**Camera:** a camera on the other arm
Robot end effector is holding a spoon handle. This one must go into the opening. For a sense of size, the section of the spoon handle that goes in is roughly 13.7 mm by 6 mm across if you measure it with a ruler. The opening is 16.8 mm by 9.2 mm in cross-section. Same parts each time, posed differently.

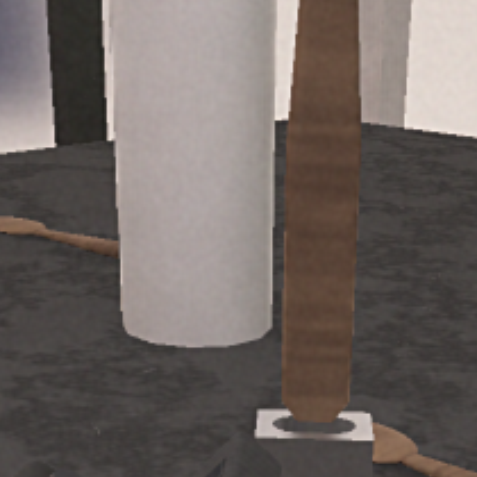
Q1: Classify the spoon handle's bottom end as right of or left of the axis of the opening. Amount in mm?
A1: 0.0 mm
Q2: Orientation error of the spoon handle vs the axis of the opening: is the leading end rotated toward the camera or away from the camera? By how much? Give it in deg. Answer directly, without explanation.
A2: 0°
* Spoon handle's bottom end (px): x=314, y=418
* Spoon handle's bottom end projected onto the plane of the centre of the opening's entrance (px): x=314, y=424
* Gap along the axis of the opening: 1.3 mm

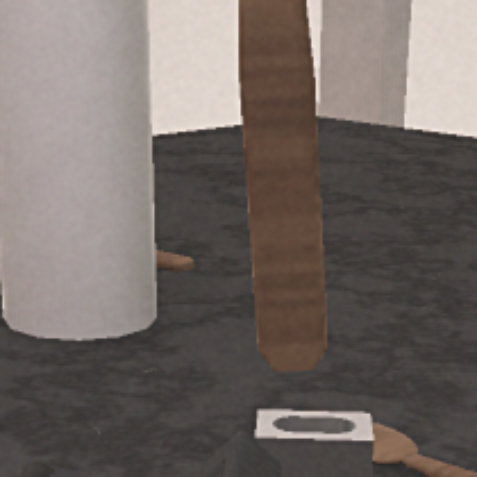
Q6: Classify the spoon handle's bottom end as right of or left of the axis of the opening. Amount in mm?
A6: 4.4 mm left
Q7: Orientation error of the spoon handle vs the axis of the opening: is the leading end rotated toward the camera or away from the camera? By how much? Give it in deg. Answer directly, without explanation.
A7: 4° toward
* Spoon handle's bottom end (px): x=294, y=368
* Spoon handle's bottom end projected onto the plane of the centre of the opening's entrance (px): x=292, y=426
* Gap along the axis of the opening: 12.1 mm

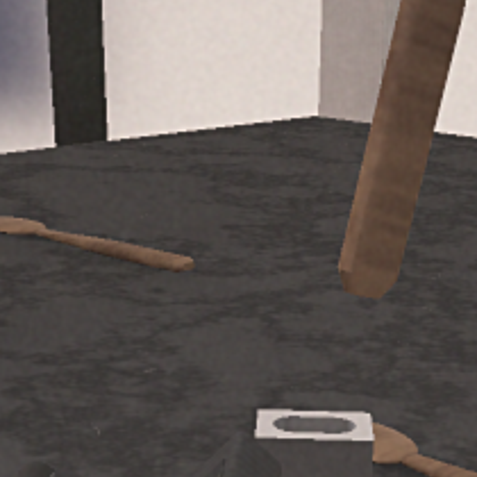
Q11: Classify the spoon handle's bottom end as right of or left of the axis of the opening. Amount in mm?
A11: 8.3 mm right
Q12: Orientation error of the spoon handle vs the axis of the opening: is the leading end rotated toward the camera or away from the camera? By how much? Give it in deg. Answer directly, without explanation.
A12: 10° toward
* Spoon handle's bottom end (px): x=362, y=295
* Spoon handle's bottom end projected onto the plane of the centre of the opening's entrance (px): x=355, y=428
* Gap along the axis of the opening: 27.0 mm

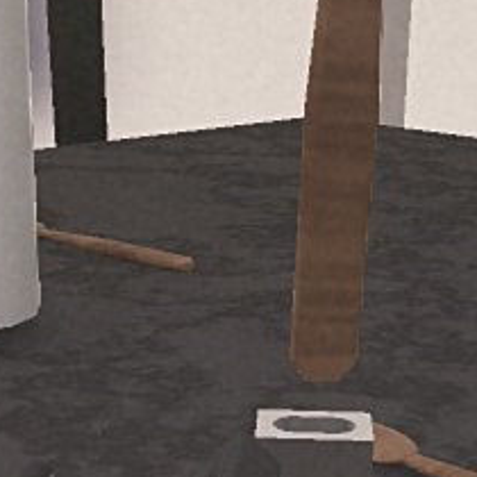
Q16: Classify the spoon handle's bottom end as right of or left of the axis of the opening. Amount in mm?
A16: 1.1 mm right
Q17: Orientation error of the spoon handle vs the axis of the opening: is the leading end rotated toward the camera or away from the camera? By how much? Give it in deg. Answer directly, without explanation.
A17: 2° away
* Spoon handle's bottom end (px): x=321, y=378
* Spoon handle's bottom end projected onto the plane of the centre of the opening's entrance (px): x=320, y=416
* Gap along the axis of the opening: 8.2 mm

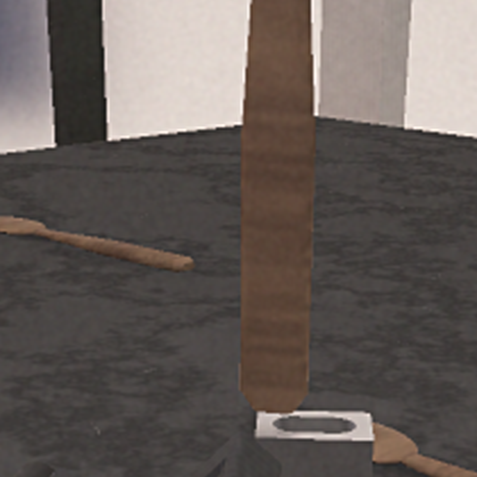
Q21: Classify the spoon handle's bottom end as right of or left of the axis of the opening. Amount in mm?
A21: 8.3 mm left
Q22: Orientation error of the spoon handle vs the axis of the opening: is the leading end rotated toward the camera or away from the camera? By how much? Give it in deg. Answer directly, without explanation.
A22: 1° toward
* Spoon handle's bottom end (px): x=273, y=410
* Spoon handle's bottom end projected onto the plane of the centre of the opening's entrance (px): x=273, y=423
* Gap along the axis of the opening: 2.7 mm

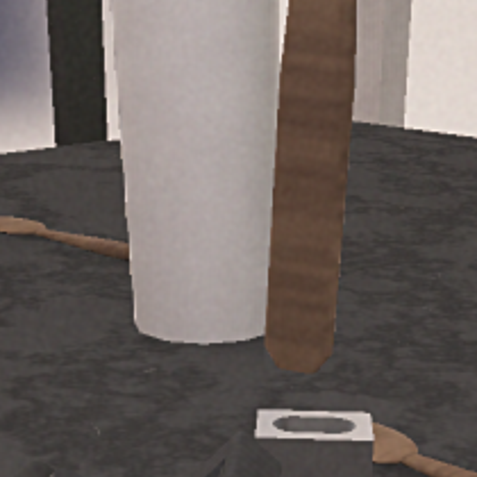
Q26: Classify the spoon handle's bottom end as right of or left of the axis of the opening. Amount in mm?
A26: 3.8 mm left
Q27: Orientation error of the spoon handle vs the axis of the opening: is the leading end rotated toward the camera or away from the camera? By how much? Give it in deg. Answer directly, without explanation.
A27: 0°
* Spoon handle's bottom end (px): x=296, y=368
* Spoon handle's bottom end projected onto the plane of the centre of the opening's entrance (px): x=295, y=430
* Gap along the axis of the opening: 12.8 mm

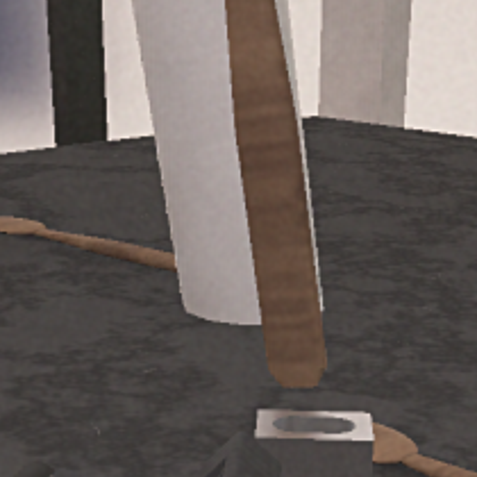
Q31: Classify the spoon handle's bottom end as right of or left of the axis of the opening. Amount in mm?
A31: 3.3 mm left
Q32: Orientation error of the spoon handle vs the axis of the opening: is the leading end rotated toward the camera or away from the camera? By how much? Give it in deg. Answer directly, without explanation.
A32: 7° toward
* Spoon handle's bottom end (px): x=299, y=385
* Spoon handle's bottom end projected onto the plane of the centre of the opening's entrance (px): x=299, y=393
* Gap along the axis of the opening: 1.8 mm

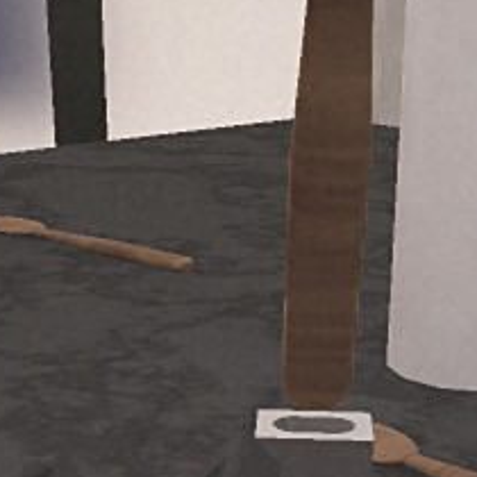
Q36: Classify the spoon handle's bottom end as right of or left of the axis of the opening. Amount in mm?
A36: 0.1 mm right
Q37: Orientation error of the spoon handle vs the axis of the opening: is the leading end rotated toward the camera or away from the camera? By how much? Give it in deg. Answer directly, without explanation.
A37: 21° away
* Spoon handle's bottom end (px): x=315, y=403
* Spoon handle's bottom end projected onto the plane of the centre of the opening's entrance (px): x=314, y=427
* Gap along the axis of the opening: 5.1 mm
